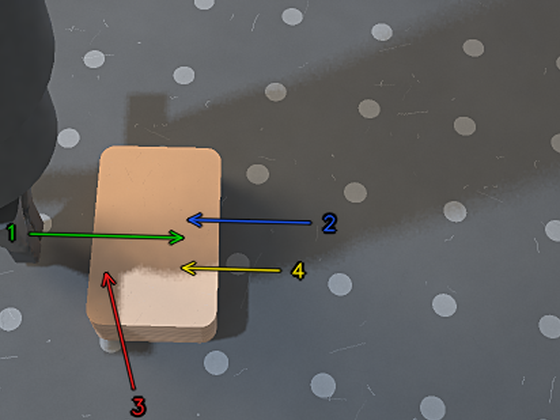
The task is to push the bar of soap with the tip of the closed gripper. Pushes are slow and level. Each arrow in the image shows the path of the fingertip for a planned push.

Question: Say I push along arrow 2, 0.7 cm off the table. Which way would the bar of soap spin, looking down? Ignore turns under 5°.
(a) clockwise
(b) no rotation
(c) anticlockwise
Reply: c
